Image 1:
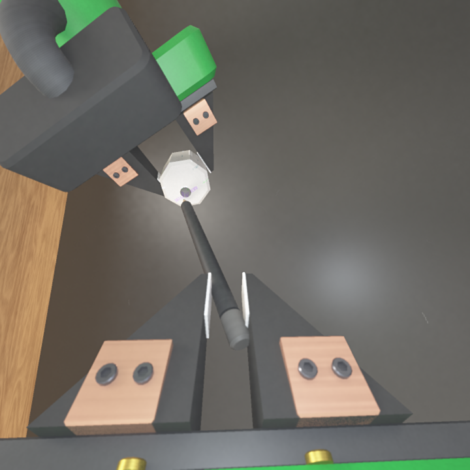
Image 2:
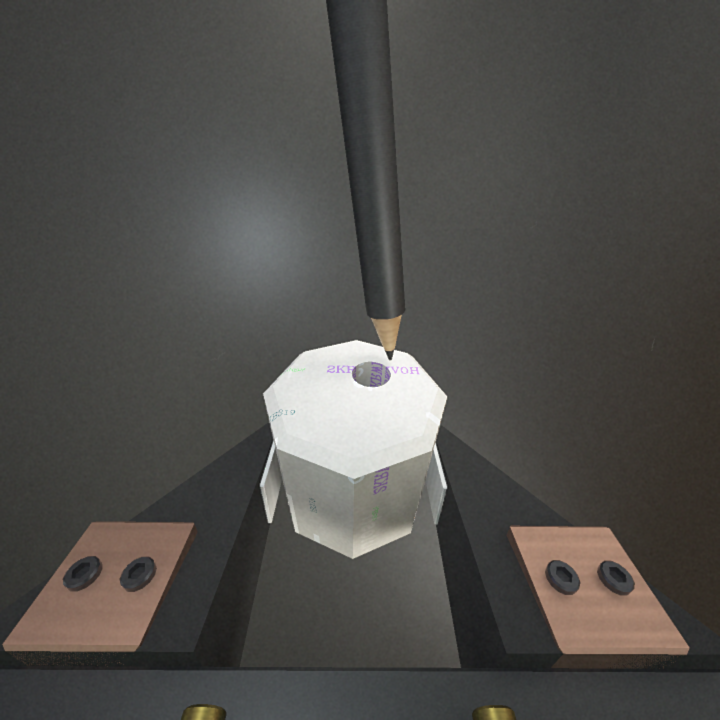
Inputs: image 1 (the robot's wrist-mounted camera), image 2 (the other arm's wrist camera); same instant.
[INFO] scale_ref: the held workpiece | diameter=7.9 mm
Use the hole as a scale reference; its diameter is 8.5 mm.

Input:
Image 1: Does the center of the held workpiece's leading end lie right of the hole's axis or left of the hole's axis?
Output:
Left
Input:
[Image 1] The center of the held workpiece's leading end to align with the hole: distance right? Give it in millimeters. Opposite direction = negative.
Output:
1
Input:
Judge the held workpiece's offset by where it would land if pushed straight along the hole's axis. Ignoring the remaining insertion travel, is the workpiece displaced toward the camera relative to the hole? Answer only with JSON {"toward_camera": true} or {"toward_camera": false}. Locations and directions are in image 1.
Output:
{"toward_camera": false}
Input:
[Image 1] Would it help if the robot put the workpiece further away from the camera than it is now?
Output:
No
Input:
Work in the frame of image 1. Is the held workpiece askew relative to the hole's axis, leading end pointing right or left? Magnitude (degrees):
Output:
Left, 10°
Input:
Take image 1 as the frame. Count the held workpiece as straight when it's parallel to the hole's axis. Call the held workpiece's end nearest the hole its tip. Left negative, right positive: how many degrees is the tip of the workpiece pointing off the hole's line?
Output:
-10°
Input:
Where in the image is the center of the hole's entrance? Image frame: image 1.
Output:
(185, 192)
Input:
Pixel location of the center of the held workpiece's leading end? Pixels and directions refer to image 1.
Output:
(183, 199)
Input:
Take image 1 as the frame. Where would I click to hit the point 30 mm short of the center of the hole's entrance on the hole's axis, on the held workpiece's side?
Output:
(184, 209)
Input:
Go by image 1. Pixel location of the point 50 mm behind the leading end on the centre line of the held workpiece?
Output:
(196, 232)
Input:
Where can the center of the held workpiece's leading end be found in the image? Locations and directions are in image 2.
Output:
(390, 359)
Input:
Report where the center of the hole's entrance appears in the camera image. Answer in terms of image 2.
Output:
(371, 373)
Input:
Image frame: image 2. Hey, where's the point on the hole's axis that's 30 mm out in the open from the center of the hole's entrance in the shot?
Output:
(379, 231)
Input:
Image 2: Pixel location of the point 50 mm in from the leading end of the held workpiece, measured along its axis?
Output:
(362, 64)
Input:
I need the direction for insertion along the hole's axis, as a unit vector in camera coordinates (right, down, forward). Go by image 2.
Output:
[-0.02, 0.79, 0.61]
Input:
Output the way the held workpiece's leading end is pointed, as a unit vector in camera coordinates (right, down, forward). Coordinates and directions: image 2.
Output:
[0.13, 0.84, 0.53]
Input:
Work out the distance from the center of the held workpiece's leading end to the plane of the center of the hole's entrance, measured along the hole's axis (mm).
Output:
1 mm
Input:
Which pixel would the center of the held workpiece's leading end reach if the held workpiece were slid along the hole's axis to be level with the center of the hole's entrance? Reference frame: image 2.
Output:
(389, 364)
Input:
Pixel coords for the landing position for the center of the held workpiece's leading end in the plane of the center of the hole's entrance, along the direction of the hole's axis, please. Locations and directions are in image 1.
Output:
(183, 198)
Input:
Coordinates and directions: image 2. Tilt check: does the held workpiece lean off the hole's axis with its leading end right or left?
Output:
Right
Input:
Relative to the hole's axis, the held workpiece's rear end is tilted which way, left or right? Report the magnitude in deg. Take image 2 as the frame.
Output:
Left, 9°
